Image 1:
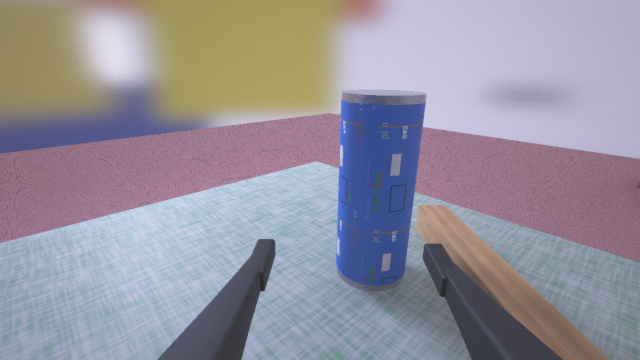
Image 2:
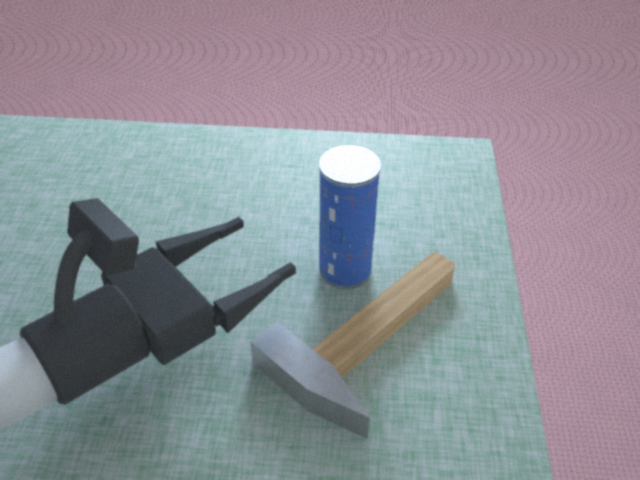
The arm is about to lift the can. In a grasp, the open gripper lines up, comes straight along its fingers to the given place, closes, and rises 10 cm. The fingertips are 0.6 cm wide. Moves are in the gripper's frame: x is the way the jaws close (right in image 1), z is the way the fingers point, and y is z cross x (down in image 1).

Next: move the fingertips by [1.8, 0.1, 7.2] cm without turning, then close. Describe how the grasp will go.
It's held firmly, and lifts cleanly.

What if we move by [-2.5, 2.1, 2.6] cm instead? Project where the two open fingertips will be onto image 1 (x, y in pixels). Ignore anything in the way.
[241, 252] and [361, 255]

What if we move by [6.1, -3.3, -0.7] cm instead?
[415, 191] and [588, 195]

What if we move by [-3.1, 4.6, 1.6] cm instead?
[230, 299] and [351, 303]

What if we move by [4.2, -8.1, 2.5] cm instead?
[368, 67] and [522, 68]

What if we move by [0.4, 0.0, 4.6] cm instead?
[295, 206] and [409, 209]

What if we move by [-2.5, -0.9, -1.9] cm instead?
[205, 252] and [376, 257]

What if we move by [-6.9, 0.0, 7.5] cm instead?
[198, 187] and [295, 189]

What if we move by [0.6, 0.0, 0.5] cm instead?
[289, 241] and [432, 245]
